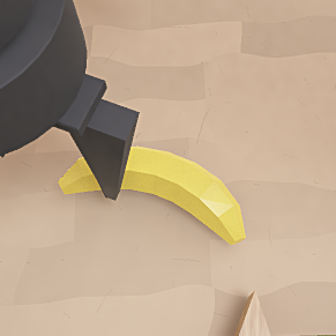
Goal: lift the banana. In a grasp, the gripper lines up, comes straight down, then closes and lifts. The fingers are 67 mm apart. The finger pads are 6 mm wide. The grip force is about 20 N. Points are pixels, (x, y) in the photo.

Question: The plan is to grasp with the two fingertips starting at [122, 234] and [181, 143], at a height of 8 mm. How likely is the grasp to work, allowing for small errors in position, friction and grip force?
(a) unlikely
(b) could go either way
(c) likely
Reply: c
